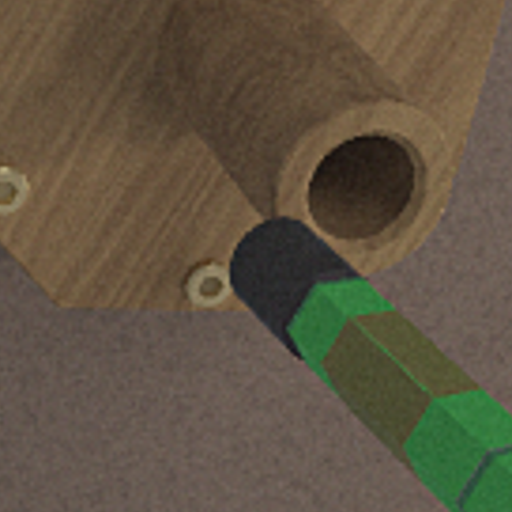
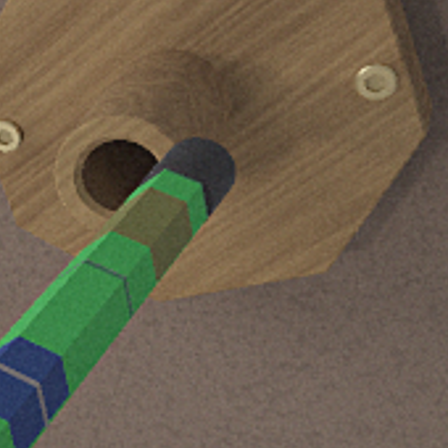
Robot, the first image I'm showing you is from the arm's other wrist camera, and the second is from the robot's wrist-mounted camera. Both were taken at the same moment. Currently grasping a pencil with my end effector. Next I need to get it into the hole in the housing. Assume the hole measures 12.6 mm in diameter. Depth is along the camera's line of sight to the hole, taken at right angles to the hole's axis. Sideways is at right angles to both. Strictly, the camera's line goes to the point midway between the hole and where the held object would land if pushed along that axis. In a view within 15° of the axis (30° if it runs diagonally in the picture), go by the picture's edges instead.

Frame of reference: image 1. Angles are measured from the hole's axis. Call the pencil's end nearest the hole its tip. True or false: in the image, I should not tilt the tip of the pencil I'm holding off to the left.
True
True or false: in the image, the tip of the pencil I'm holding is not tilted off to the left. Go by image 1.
False
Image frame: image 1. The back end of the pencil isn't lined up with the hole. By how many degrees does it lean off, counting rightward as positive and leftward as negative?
+6°
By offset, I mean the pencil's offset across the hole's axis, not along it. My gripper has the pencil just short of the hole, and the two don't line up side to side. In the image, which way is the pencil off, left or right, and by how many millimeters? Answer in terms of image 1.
Left, 12.5 mm
